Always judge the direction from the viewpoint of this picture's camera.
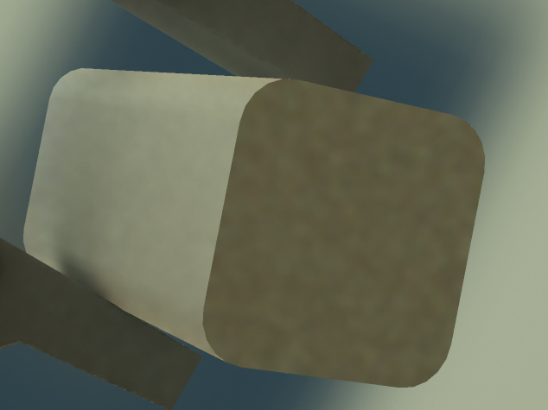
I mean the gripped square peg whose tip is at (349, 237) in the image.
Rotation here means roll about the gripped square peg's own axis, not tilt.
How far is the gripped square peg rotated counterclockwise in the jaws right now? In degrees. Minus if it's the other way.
21
